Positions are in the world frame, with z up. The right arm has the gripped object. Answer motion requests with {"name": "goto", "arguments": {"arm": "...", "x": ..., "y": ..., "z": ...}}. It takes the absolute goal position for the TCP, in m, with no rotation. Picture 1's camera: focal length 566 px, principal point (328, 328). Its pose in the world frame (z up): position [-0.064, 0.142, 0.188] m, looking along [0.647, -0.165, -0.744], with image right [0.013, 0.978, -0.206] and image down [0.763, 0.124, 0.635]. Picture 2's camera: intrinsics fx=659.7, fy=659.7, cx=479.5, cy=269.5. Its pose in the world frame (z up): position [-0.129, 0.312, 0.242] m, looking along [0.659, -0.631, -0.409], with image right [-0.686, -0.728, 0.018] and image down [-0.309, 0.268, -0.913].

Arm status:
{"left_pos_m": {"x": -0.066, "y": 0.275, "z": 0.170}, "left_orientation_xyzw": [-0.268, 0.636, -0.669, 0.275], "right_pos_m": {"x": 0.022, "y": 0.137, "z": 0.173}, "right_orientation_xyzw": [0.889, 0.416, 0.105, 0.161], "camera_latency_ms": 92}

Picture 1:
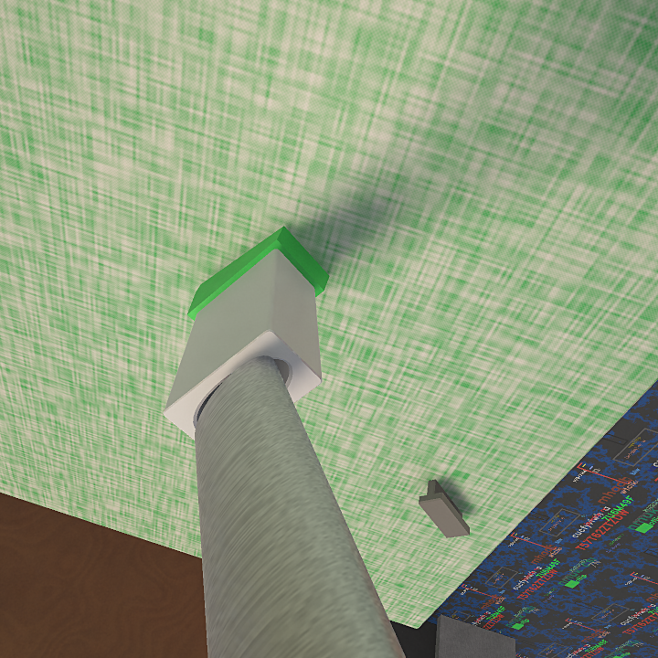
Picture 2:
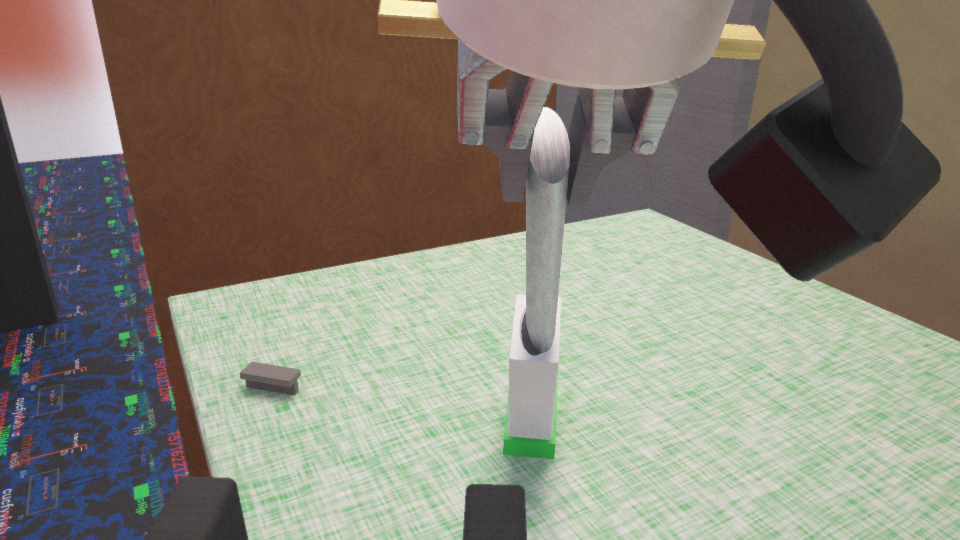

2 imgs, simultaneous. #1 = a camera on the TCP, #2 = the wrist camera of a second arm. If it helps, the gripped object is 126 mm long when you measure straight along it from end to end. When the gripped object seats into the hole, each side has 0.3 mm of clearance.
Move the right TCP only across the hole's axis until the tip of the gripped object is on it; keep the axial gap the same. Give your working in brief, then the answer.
Now at {"x": 0.022, "y": 0.137, "z": 0.173}
Move by {"x": 0.001, "y": 0.001, "z": 0.000}
x: 0.022 + 0.001 = 0.023
y: 0.137 + 0.001 = 0.138
z: 0.173 + 0.000 = 0.173
Answer: {"name": "goto", "arguments": {"arm": "right", "x": 0.023, "y": 0.138, "z": 0.173}}

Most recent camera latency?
92 ms

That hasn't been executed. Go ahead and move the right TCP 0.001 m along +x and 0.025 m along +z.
{"name": "goto", "arguments": {"arm": "right", "x": 0.023, "y": 0.137, "z": 0.198}}
